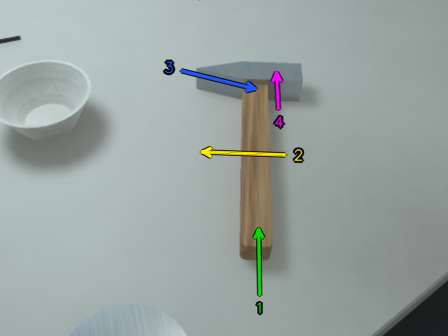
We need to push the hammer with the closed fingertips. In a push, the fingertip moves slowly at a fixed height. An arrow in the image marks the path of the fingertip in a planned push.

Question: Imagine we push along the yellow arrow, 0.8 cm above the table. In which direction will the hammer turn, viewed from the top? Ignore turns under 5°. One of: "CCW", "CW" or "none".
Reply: CW
